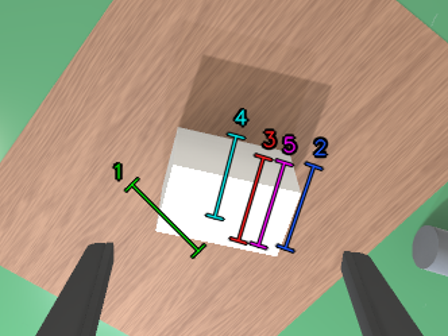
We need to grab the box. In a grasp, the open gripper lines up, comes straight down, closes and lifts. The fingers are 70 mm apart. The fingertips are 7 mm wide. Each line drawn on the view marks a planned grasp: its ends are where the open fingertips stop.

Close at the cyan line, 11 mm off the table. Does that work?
Yes
